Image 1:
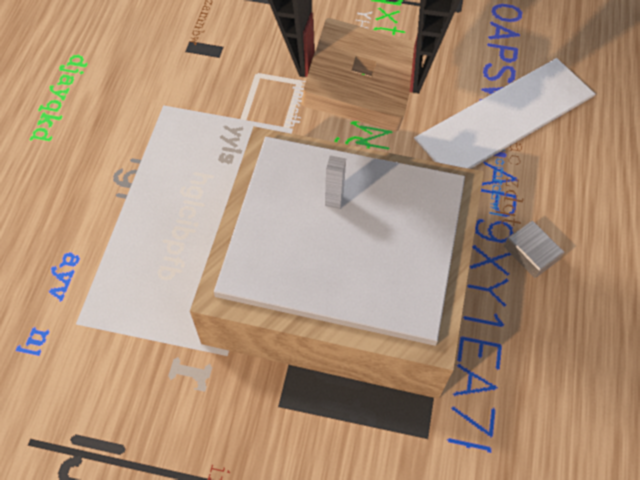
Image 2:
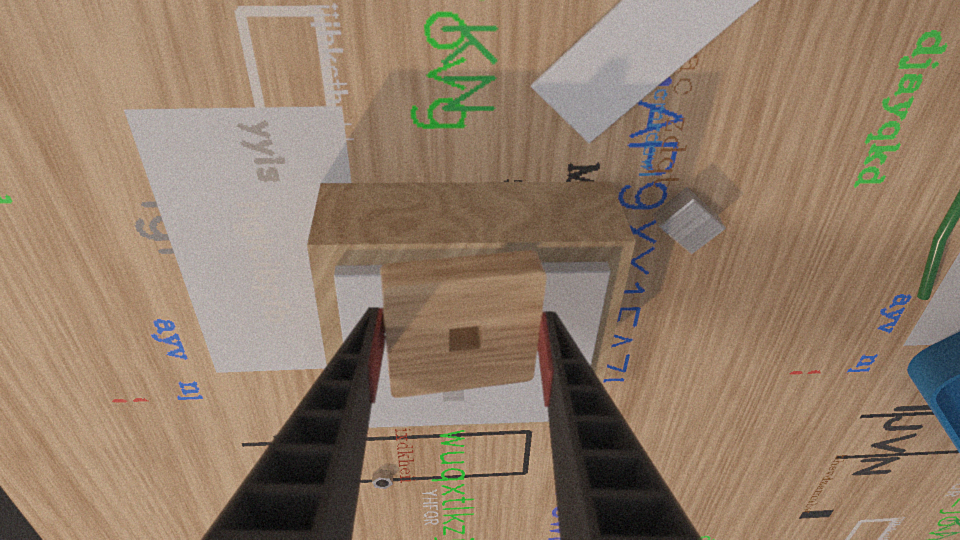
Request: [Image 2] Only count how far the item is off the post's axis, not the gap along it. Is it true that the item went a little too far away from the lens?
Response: No
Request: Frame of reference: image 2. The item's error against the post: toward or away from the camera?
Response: Toward
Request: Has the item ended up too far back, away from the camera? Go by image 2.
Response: No
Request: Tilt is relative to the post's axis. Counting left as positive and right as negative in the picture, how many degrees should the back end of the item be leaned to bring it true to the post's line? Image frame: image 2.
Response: 7°
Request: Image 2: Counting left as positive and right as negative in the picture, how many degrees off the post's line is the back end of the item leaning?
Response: -7°
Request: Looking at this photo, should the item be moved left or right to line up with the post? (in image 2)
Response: It should be moved left.
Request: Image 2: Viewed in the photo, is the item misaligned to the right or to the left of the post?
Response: Right
